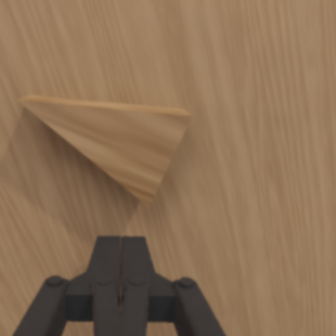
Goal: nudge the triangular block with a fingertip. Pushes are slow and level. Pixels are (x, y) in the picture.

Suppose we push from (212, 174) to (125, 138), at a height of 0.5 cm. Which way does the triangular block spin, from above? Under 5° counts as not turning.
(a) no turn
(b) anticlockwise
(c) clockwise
a
